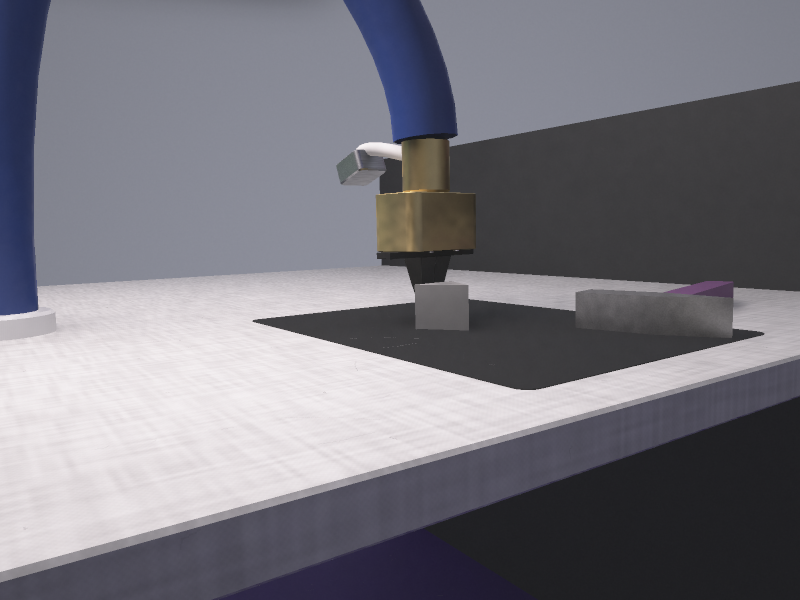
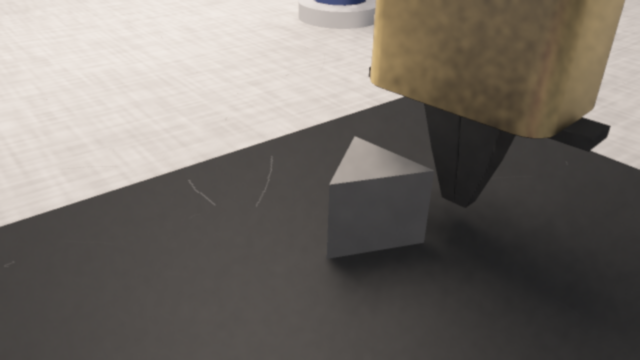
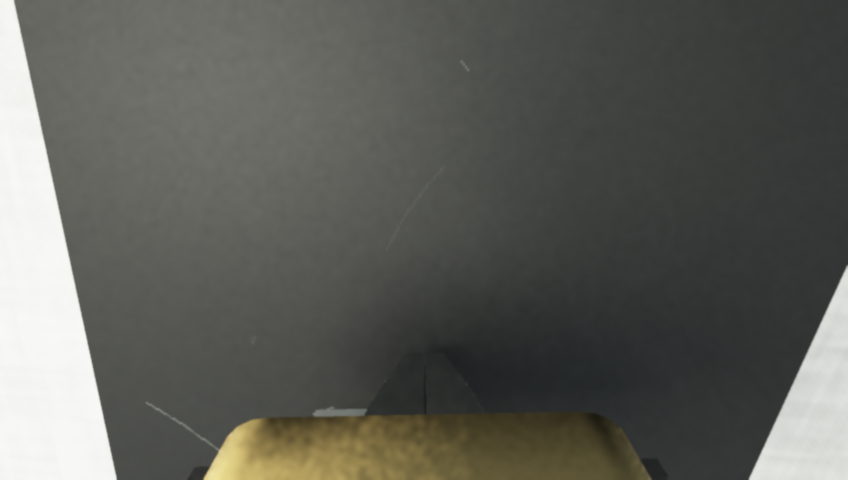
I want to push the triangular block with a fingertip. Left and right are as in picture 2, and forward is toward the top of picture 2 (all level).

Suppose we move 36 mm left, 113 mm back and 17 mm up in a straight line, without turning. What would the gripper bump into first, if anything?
The triangular block
